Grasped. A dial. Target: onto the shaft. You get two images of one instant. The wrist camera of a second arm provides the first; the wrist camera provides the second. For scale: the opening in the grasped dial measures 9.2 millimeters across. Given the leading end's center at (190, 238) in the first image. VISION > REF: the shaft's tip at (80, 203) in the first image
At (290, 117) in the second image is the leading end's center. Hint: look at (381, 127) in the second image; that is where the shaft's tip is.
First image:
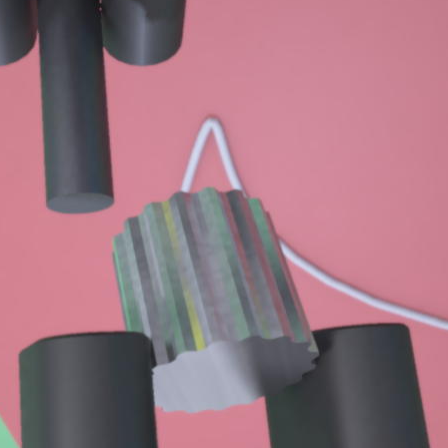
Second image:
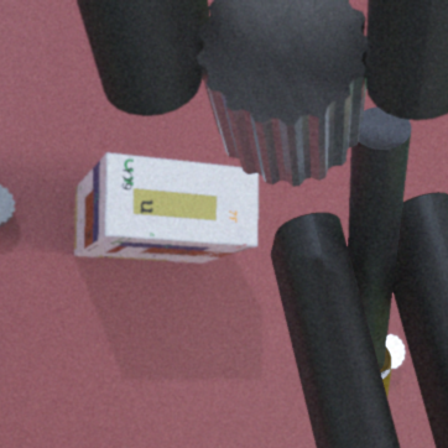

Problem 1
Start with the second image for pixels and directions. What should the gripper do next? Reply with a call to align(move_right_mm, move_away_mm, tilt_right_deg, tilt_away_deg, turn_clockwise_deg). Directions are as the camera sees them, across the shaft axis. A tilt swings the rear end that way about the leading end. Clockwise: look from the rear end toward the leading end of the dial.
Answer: align(13.2, 3.9, -1, 21, 0)
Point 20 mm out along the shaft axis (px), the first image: (89, 359)
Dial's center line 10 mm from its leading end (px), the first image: (208, 307)
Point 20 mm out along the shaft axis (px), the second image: (389, 11)
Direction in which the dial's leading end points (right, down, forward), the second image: [0.02, 0.19, 0.98]
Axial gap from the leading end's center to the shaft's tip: 5.7 mm
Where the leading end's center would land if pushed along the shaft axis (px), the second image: (291, 147)
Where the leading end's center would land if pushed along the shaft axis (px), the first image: (186, 196)
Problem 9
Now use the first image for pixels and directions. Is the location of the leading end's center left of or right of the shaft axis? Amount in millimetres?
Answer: 13.7 mm right
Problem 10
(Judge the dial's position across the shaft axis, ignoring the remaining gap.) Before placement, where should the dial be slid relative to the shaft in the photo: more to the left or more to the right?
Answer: It should be slid more to the left.
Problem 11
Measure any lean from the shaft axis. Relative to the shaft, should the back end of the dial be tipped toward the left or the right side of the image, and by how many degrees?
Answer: Toward the left side, 6 degrees
